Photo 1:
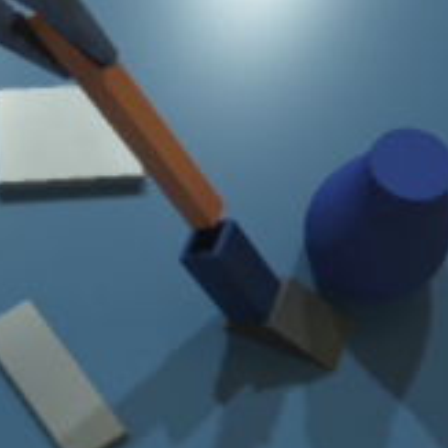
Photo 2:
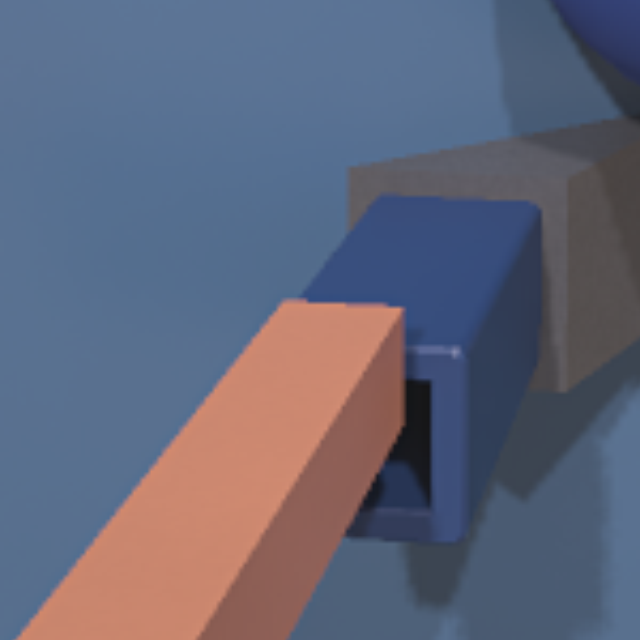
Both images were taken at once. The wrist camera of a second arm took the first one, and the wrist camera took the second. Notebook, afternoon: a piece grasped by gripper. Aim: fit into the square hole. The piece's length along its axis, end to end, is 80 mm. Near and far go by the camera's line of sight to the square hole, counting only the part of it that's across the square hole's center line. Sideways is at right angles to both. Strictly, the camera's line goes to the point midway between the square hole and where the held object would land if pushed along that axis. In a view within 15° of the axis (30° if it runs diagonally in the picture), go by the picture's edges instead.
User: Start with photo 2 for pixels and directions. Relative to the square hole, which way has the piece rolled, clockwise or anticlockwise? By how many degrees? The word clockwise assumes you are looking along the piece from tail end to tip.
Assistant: 0°
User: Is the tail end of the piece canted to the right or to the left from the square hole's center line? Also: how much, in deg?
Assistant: 0°
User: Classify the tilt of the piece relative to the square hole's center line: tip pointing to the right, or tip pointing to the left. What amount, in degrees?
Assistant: 0°
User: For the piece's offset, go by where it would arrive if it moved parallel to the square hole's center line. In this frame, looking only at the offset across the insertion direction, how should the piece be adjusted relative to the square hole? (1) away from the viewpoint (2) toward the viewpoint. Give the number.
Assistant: 1
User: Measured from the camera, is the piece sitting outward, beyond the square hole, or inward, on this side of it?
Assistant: Inward
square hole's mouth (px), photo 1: (205,238)
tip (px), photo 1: (209,218)
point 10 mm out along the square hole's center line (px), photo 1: (187,216)
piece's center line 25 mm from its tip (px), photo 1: (164,159)
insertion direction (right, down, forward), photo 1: [0.58, 0.52, 0.63]
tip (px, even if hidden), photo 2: (346,358)
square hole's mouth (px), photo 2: (362,444)
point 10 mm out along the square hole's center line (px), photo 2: (322,514)
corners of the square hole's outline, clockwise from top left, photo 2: (295,375), (429,383), (429,512), (296,504)
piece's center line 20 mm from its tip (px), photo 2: (254,498)
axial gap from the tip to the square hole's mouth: 1 mm
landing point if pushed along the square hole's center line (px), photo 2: (351,351)
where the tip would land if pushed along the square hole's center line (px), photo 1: (211,221)
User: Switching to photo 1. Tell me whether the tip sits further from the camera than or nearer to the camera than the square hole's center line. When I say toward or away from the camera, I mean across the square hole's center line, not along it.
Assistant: further
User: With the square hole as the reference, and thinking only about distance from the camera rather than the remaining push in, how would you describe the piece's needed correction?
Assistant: Closer to the camera
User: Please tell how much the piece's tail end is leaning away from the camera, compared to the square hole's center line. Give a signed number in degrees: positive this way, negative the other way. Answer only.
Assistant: 0
